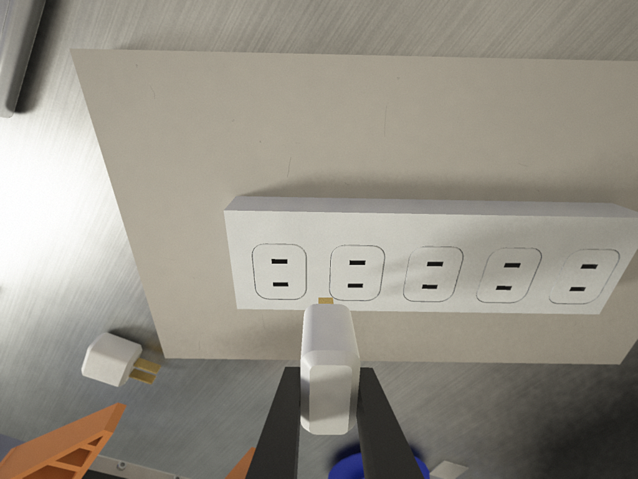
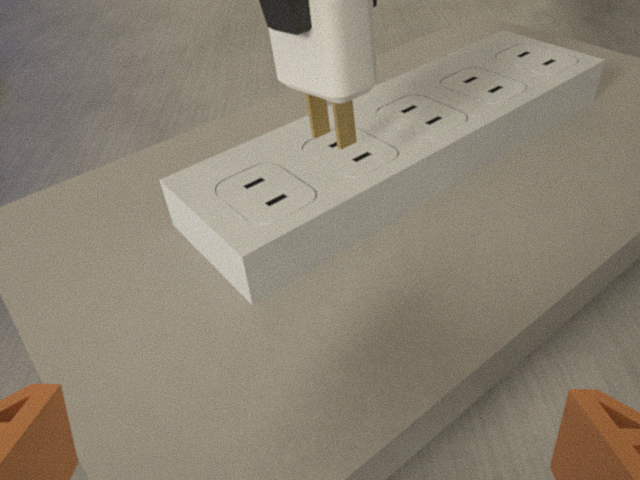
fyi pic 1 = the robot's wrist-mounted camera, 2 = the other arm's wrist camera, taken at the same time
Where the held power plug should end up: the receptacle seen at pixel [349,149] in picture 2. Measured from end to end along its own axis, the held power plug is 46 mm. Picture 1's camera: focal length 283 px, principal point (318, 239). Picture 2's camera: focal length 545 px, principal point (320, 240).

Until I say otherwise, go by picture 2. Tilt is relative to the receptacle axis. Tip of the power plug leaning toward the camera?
Yes
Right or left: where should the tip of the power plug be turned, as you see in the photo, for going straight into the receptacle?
left
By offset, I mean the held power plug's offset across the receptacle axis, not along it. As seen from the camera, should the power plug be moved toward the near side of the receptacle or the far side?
far
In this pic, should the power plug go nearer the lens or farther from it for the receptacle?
Farther
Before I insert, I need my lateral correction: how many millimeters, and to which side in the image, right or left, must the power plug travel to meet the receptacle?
4.9 mm, right
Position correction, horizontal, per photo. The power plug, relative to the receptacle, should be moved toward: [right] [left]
Right
